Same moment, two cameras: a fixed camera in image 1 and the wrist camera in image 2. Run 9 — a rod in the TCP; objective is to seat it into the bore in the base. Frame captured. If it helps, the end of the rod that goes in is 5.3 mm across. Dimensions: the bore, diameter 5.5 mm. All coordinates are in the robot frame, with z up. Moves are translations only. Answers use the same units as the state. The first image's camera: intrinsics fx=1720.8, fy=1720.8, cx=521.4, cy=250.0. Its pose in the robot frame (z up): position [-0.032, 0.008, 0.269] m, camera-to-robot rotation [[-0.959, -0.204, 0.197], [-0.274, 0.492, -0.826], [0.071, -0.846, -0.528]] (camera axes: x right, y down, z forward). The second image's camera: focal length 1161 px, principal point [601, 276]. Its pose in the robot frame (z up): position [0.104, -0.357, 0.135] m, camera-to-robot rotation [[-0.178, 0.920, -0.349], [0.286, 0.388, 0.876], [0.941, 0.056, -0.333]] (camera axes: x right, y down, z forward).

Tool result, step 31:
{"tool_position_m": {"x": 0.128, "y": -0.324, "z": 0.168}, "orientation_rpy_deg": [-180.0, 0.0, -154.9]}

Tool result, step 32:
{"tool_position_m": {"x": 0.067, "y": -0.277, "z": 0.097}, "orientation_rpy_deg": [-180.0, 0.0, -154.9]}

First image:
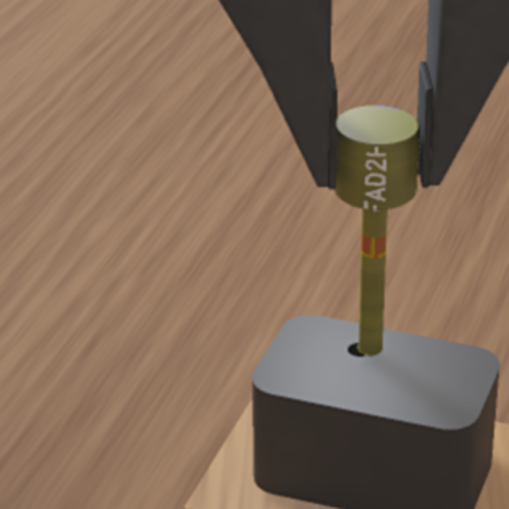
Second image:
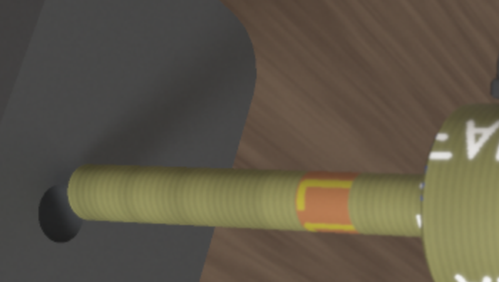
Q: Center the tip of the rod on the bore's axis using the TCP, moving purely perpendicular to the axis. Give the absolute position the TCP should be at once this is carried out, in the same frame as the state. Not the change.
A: {"x": 0.070, "y": -0.278, "z": 0.097}

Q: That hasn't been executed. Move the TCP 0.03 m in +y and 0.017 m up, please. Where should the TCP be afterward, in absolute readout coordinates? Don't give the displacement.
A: {"x": 0.067, "y": -0.247, "z": 0.114}
